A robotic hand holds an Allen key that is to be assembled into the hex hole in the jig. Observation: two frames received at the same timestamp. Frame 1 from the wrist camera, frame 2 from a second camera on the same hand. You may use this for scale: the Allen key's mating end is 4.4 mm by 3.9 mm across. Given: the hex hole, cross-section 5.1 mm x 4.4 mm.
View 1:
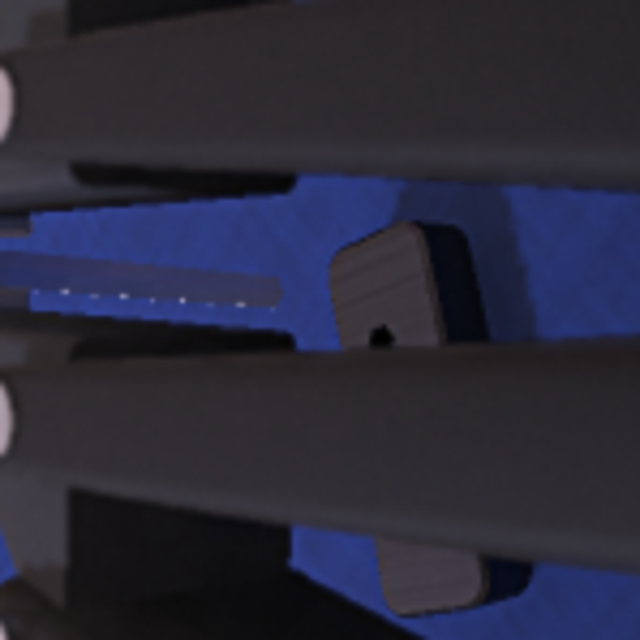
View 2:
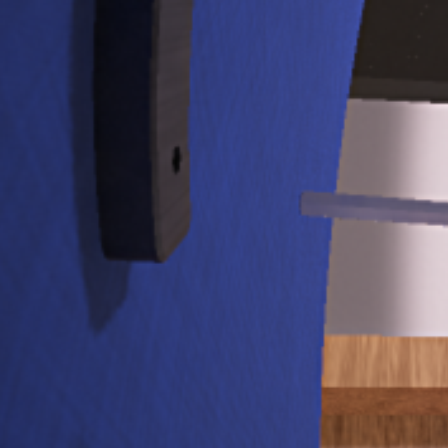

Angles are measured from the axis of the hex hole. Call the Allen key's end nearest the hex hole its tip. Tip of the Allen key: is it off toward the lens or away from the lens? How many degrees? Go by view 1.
Away from the lens, 5°
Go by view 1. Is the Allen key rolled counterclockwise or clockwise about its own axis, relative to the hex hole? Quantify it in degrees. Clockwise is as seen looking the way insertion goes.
Can't tell exactly from this view: somewhere between 42 degrees clockwise and 0 degrees. I'd look again from closer, or from another side.
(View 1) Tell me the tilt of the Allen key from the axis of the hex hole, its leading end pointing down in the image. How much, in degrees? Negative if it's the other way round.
+2
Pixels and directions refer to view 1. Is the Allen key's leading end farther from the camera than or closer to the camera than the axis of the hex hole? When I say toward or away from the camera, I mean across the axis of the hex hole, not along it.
Closer
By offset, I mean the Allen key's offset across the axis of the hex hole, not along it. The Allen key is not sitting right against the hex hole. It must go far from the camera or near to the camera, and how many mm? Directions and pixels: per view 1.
Far from the camera, by 1 mm.
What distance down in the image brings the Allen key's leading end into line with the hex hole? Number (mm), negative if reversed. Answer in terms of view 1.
+6
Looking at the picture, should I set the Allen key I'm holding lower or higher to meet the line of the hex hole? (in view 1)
lower
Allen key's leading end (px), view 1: (271, 292)
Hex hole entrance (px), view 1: (381, 342)
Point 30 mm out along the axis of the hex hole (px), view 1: (218, 343)
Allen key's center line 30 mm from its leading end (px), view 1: (86, 276)
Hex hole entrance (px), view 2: (176, 159)
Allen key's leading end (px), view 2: (301, 203)
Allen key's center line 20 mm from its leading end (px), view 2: (422, 212)
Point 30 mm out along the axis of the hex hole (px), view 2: (350, 165)
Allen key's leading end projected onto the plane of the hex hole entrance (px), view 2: (172, 198)
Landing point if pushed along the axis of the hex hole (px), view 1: (388, 295)
